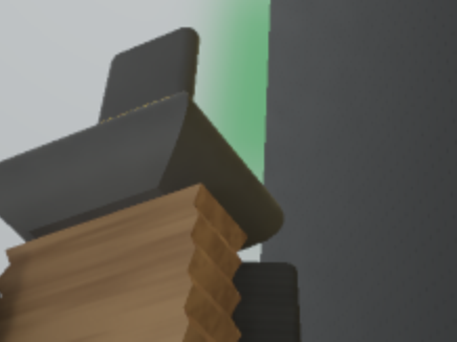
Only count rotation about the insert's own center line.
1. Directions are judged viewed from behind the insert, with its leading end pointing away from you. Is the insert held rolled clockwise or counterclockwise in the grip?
Counterclockwise
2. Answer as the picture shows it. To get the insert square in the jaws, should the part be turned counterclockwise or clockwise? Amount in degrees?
Clockwise, 32°
